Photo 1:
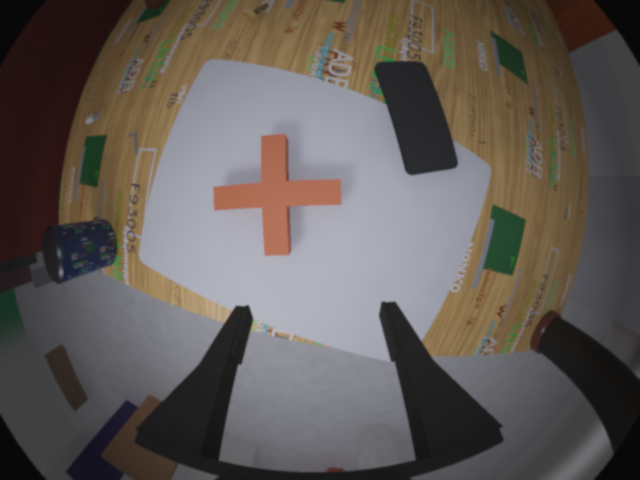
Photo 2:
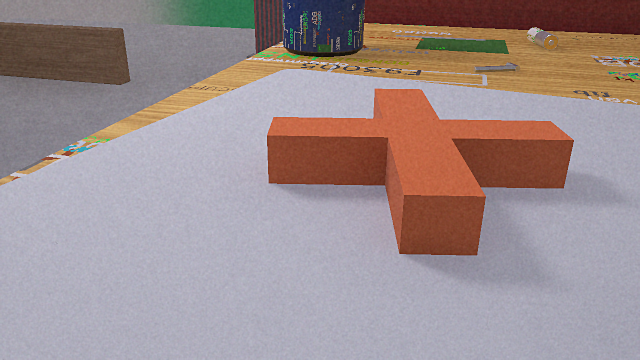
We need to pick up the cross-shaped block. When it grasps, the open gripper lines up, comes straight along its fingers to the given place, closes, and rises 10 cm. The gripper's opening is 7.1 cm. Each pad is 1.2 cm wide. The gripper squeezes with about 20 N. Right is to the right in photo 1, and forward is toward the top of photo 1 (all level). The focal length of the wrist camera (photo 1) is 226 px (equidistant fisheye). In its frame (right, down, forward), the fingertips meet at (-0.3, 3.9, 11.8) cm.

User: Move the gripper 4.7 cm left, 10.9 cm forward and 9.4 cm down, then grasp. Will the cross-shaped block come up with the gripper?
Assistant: No.
